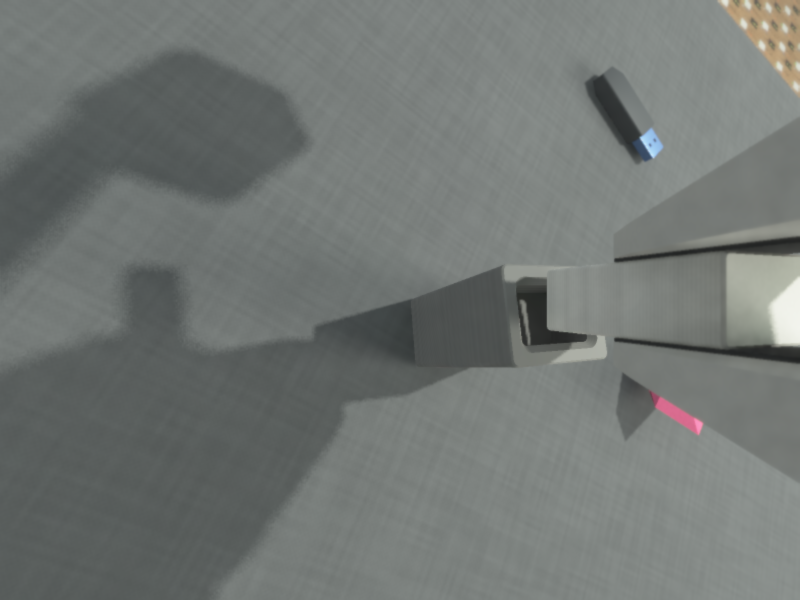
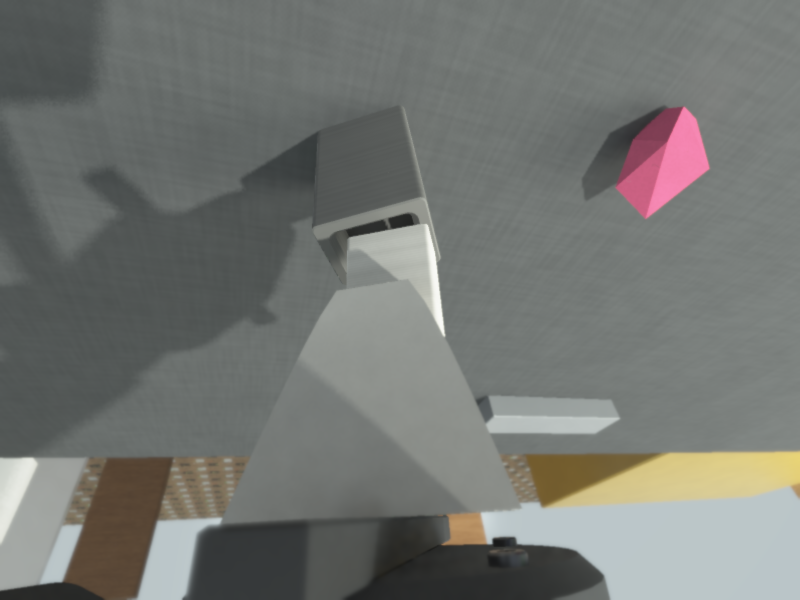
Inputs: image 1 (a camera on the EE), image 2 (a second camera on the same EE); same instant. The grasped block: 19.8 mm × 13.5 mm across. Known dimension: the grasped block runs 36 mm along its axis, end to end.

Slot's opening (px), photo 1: (557, 313)
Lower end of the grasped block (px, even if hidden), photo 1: (581, 300)
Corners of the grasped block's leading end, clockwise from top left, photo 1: (547, 271), (613, 273), (613, 326), (547, 328)
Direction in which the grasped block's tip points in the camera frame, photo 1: [-0.31, 0.00, 0.95]
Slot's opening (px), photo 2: (380, 246)
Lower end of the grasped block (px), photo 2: (392, 246)
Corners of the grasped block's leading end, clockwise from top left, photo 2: (348, 237), (425, 223), (433, 254), (364, 265)
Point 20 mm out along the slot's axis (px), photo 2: (386, 305)
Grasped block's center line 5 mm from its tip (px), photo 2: (393, 262)
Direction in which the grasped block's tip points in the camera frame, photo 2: [-0.05, -0.87, 0.49]
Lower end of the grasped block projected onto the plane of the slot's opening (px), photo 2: (391, 236)
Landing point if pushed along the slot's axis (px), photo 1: (568, 302)

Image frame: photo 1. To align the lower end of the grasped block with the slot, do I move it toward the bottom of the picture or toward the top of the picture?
Down

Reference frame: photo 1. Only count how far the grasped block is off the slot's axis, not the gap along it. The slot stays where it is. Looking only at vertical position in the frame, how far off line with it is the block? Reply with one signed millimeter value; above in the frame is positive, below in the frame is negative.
+2.1 mm

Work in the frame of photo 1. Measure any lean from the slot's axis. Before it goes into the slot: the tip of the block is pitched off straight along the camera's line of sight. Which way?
Away from the lens

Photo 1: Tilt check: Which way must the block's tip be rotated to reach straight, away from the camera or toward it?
The tip must be rotated 6° toward the camera.

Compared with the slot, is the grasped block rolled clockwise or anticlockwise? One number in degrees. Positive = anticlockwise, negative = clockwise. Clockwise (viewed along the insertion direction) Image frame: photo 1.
-1

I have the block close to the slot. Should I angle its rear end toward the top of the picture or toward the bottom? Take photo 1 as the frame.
Top

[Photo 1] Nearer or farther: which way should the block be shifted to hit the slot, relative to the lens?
Nearer

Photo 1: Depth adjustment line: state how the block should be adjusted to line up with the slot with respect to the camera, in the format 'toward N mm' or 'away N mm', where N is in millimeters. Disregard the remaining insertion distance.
toward 4.1 mm

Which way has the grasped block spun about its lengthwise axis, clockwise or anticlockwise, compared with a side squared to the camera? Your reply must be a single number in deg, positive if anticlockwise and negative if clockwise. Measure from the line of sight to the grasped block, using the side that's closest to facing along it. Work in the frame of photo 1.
0

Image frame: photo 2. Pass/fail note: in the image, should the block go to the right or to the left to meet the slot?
To the left

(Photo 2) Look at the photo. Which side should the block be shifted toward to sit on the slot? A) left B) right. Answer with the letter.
A

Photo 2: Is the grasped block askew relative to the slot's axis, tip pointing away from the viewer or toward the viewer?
Toward
